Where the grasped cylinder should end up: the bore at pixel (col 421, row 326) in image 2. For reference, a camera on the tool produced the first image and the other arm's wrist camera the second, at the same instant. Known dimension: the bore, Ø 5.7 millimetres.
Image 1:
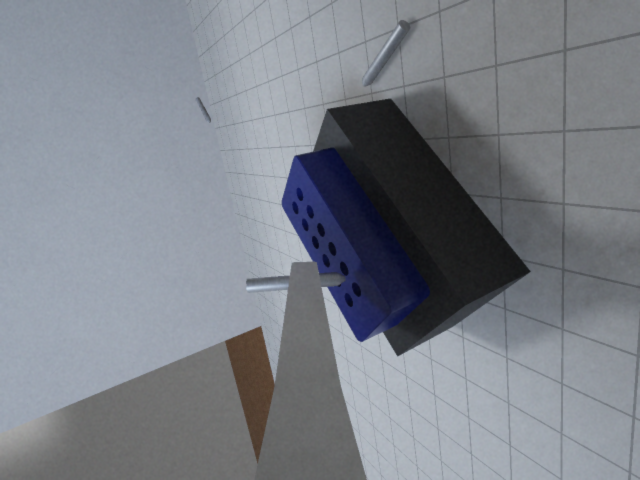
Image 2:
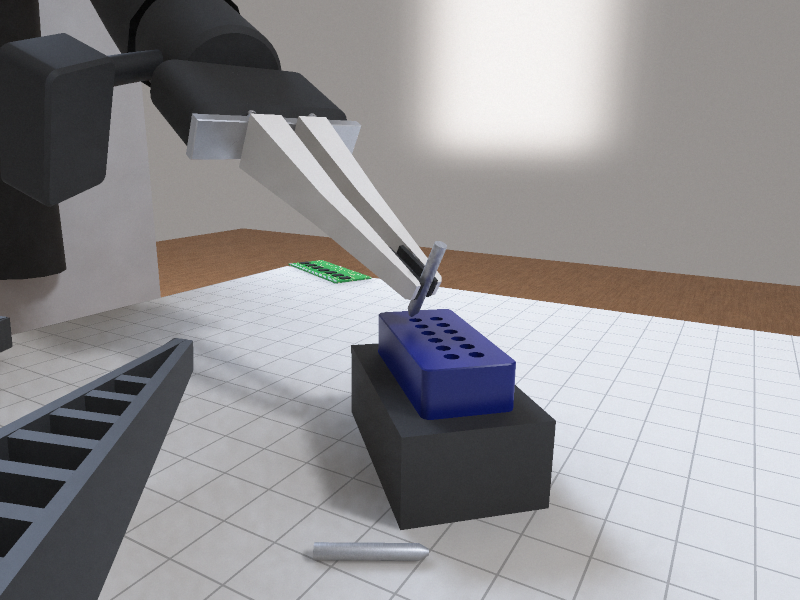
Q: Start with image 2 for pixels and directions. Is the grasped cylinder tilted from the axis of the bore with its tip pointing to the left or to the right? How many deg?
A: 18 degrees left
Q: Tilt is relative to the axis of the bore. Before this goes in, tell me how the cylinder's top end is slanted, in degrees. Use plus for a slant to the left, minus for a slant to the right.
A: -18°
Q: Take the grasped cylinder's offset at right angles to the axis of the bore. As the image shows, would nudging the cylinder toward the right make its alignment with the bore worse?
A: No
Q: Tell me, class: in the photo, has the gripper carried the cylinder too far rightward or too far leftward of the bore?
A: It has carried it too far leftward.
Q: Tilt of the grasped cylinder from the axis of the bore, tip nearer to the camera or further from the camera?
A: Further
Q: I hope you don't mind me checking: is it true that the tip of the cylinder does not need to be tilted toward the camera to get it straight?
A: No
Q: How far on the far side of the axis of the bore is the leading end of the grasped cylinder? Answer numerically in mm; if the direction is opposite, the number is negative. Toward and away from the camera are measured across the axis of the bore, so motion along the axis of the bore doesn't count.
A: 3.6
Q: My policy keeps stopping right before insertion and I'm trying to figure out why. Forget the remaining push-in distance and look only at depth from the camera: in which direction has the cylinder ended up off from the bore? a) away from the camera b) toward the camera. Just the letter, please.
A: a
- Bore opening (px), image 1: (344, 268)
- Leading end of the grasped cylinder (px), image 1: (345, 278)
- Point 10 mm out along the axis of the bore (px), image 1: (321, 277)
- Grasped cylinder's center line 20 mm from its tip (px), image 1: (289, 282)
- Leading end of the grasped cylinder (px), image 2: (411, 315)
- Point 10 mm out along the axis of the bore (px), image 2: (422, 302)
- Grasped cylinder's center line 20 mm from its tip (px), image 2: (427, 275)
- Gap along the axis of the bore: 3.5 mm
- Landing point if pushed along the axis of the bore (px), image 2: (410, 323)
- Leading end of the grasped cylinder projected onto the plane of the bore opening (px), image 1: (353, 275)
